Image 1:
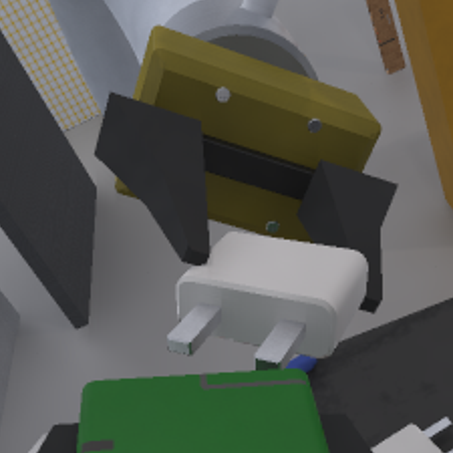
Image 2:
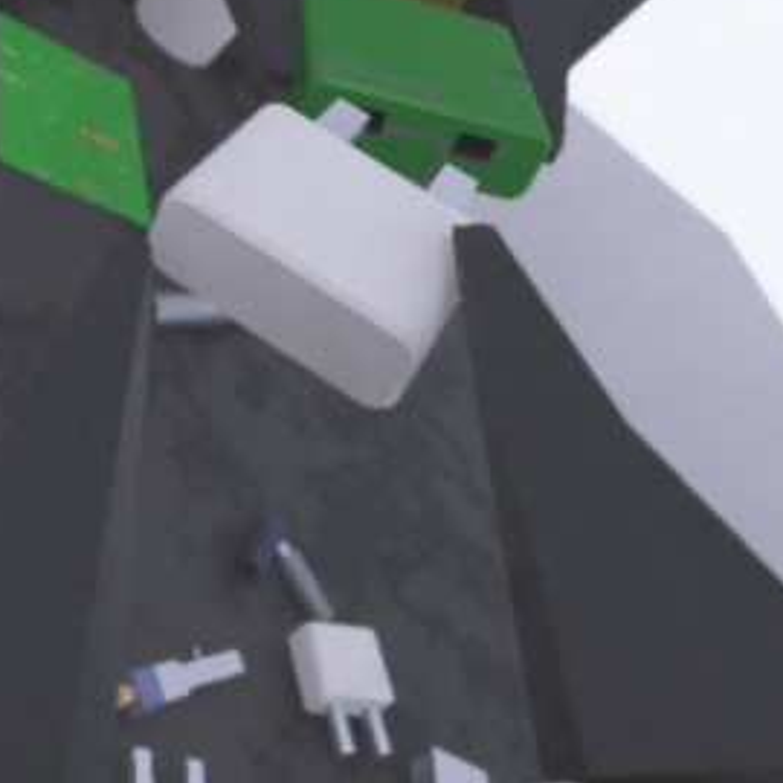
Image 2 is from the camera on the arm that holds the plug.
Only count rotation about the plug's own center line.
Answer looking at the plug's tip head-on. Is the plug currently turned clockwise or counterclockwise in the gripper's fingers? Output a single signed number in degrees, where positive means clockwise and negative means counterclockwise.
-23.5
